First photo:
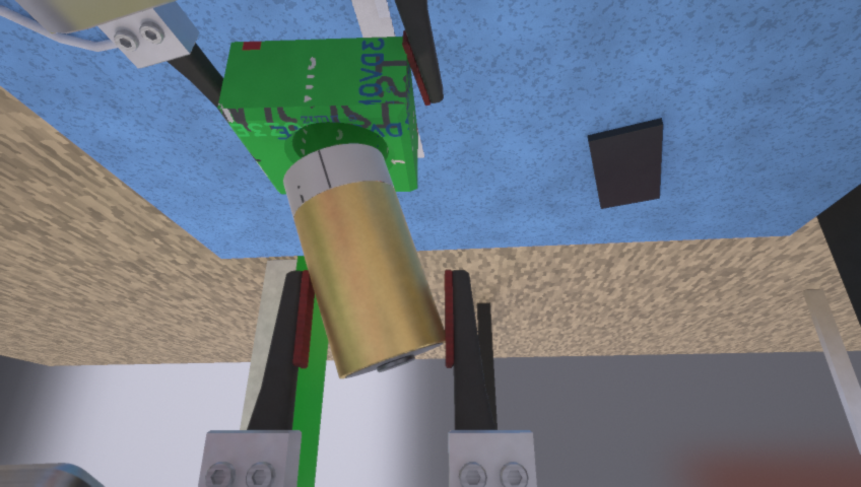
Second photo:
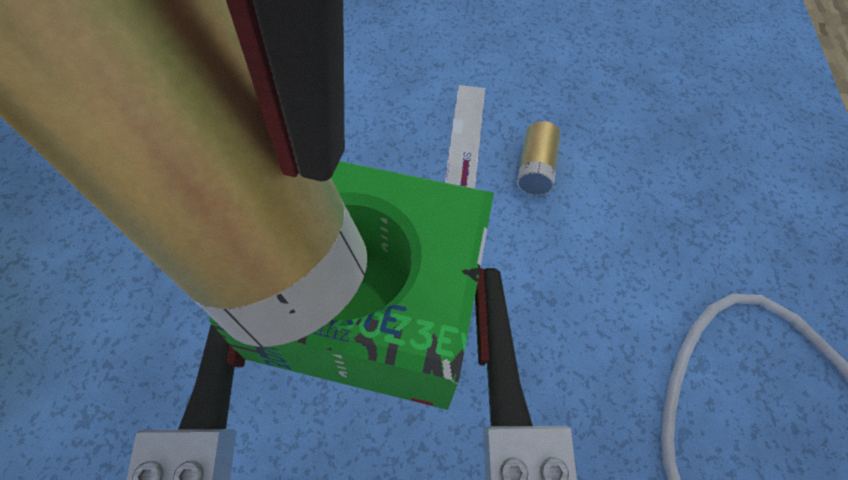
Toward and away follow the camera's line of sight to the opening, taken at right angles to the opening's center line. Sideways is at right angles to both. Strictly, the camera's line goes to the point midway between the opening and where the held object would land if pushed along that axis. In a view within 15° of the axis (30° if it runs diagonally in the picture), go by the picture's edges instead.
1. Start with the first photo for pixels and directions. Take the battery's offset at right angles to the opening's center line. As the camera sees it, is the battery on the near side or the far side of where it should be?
the near side

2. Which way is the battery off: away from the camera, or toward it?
toward

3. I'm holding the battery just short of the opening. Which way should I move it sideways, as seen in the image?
Right.

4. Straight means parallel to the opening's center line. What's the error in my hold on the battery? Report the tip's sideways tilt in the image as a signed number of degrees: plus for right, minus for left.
-20°
